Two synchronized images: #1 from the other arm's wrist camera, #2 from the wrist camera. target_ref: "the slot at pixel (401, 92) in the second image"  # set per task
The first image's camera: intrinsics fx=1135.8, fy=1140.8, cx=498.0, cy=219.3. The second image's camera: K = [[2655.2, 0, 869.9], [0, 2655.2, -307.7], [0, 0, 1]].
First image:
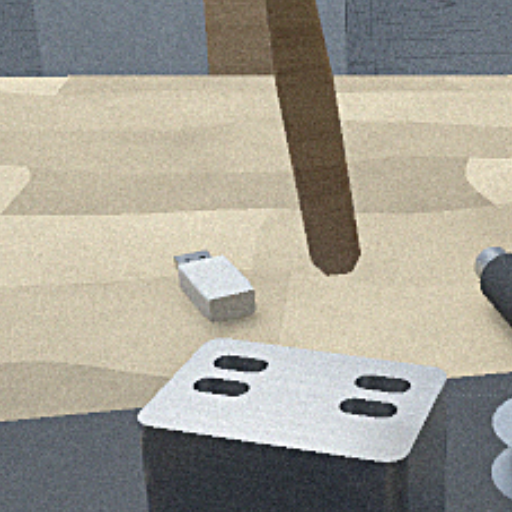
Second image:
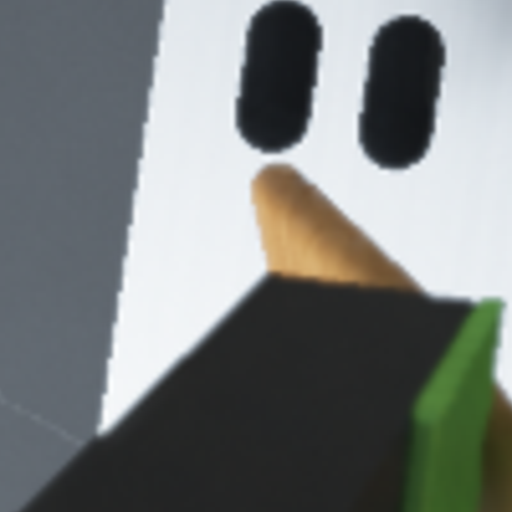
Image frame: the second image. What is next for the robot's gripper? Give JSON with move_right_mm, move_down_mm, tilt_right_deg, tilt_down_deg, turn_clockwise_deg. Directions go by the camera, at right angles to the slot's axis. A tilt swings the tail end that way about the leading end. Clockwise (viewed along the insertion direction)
{"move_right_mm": 3.7, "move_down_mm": -6.0, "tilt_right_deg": -20, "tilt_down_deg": -2, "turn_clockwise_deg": 21}
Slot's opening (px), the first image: (368, 408)
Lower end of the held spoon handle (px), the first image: (338, 270)
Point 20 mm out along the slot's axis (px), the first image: (366, 317)
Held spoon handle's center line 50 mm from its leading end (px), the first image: (299, 50)
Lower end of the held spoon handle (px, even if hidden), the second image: (278, 224)
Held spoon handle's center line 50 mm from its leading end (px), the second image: (433, 396)
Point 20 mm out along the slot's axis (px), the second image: (356, 120)
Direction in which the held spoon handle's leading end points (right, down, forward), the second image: [-0.36, 0.02, 0.93]
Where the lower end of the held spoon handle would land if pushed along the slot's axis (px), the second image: (351, 171)
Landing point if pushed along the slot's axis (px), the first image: (342, 396)
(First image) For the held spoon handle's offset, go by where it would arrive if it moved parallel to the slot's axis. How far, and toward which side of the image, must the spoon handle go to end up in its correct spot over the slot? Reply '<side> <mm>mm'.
right 5.1mm
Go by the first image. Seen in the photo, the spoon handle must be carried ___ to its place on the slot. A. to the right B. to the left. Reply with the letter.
A
